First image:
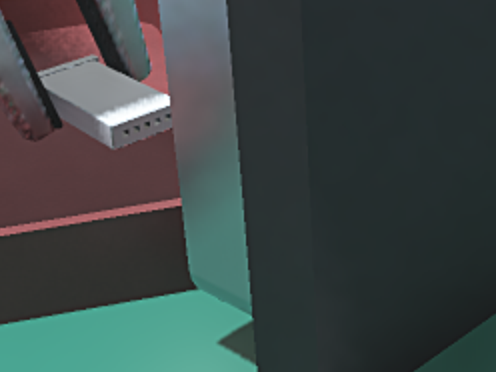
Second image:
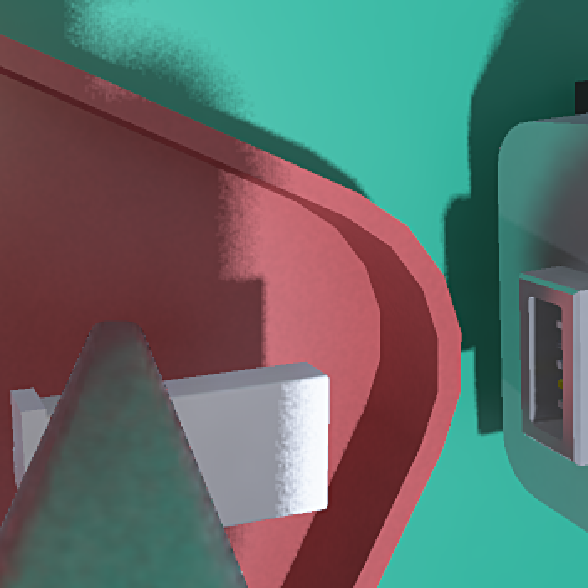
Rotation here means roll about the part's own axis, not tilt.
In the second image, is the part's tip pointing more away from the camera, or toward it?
away
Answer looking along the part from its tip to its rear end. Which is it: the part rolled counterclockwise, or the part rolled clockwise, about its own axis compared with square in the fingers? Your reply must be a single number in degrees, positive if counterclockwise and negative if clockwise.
-11
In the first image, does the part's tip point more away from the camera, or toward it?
toward
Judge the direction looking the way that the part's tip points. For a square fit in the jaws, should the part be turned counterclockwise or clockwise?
clockwise
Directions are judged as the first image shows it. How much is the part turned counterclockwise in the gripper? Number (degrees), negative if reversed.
-11
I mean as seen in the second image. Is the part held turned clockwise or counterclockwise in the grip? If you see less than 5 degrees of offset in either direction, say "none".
counterclockwise
